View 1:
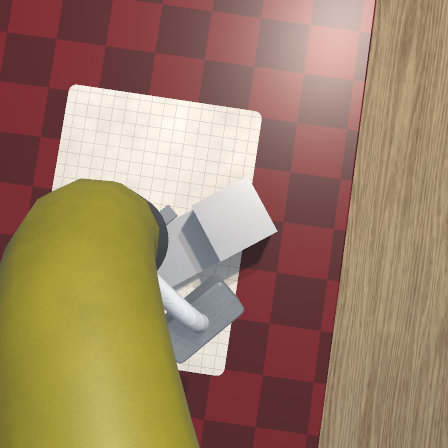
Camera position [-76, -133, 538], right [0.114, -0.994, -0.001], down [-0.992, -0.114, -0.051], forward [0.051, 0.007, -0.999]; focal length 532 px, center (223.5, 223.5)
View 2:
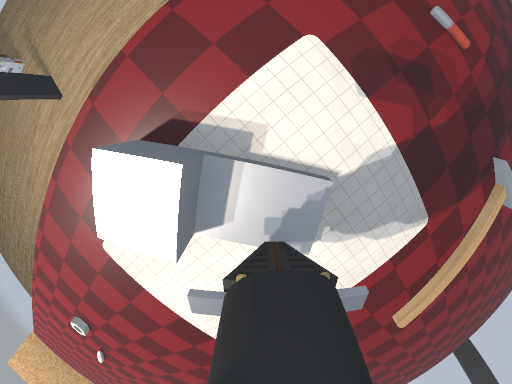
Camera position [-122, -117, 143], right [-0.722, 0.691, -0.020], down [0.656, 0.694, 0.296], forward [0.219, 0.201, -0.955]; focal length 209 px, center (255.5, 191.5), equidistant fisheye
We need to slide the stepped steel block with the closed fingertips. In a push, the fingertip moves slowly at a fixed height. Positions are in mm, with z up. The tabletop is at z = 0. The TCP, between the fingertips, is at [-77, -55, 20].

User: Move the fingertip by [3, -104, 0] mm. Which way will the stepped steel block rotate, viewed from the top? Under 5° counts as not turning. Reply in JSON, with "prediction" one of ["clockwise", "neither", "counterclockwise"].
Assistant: {"prediction": "counterclockwise"}

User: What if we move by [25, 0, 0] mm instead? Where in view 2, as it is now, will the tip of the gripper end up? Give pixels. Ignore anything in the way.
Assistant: [248, 264]

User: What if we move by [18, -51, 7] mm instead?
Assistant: [199, 216]
